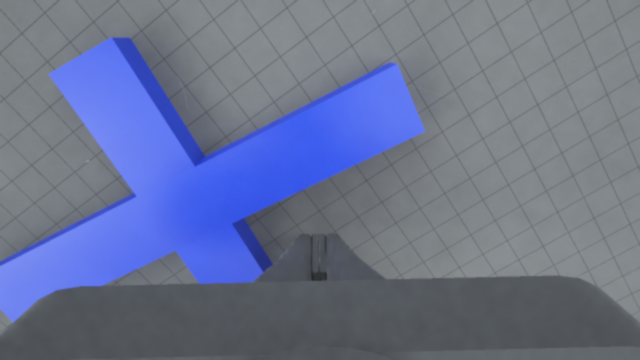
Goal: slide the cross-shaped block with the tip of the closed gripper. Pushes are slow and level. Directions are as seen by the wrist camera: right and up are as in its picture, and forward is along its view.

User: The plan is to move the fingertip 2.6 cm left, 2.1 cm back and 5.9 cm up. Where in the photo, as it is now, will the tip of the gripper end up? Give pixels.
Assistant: (237, 71)

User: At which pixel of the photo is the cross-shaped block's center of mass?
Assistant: (190, 203)

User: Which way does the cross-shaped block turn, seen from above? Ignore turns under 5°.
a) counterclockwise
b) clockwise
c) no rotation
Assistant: a

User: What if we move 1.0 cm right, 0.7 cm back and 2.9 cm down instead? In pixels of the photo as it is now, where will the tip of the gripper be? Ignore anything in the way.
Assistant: (345, 329)

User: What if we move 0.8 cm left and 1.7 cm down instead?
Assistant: (297, 288)

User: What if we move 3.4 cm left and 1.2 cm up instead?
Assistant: (228, 212)

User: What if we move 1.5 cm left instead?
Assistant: (278, 243)
